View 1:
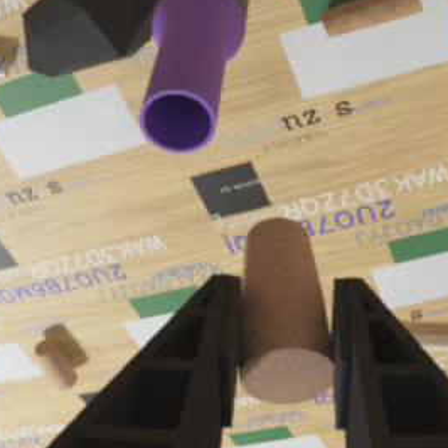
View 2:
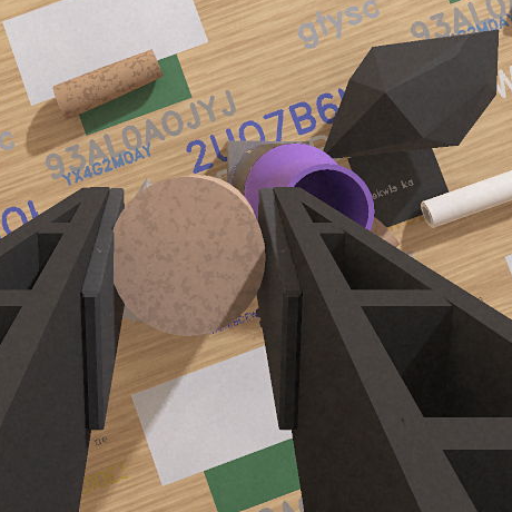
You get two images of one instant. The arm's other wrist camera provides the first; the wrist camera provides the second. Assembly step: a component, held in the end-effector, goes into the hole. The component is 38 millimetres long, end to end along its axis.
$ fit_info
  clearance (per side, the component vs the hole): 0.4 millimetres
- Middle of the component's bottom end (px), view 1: [277, 241]
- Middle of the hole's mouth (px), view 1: [177, 122]
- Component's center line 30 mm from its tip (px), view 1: [285, 344]
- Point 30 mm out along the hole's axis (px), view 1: [162, 195]
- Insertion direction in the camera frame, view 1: [-0.01, -0.61, 0.79]
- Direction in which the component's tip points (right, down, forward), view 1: [-0.08, -0.61, 0.79]
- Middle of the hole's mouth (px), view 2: [327, 210]
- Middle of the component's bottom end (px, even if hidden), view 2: [206, 222]
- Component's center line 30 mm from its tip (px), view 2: [192, 246]
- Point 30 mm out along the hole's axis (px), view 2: [355, 224]
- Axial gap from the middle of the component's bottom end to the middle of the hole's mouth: 43.0 mm
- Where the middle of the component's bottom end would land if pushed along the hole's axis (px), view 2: [203, 203]
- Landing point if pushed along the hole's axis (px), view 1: [281, 129]
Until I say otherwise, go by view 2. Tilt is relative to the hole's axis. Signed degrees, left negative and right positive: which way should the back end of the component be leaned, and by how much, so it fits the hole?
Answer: +4°
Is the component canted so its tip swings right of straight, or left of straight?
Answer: Right
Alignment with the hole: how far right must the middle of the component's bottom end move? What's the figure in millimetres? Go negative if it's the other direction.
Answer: +28.1
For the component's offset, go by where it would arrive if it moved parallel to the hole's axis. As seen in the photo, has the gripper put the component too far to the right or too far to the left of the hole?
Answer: It has put it too far to the left.
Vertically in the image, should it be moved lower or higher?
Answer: Lower
